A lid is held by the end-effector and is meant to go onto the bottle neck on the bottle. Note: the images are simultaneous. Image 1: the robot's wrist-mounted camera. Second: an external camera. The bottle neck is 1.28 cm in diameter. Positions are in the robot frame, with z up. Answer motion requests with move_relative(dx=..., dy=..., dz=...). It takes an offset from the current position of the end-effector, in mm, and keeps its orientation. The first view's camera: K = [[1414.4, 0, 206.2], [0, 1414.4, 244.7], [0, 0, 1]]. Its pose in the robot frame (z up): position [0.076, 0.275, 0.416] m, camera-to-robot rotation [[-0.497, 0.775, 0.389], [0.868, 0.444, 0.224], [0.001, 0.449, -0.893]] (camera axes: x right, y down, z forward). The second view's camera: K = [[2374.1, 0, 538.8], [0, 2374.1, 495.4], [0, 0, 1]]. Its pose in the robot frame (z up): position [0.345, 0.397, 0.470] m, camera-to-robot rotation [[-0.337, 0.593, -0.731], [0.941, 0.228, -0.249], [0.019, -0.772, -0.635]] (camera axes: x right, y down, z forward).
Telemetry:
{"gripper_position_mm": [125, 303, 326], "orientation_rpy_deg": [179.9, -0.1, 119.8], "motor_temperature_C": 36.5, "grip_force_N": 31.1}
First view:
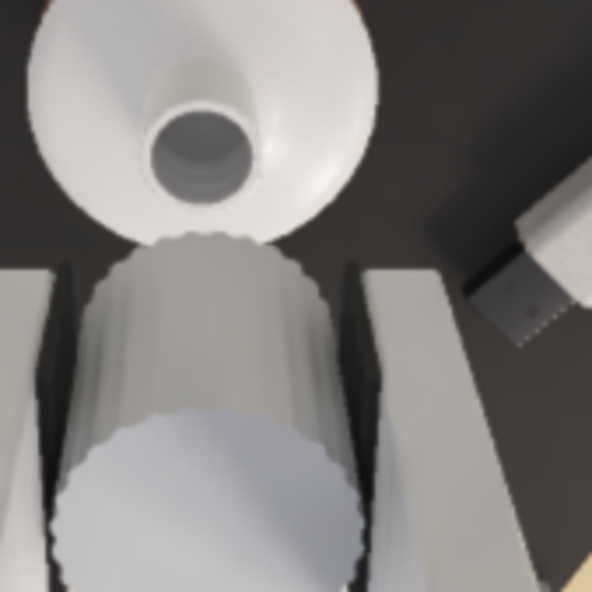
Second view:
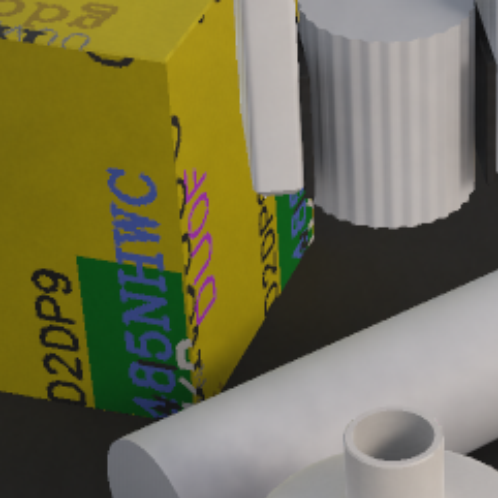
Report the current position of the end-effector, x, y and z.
[125, 303, 326]

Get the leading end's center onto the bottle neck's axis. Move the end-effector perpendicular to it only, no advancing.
move_relative(dx=1, dy=0, dz=0)
